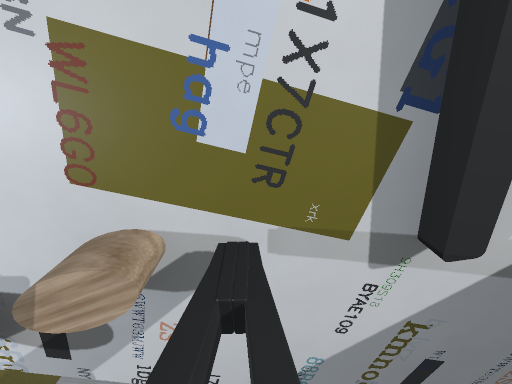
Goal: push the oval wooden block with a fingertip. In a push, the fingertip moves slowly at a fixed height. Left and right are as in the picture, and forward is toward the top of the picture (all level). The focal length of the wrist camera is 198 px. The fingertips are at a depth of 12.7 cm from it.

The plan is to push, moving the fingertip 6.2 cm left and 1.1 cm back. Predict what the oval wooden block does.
It slides along with almost no turn.

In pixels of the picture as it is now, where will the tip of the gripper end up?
[145, 270]

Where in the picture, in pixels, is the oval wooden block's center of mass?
[97, 278]

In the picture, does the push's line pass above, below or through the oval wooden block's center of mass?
Through it

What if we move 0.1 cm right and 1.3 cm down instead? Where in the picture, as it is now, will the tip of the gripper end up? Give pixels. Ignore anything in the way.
[241, 243]
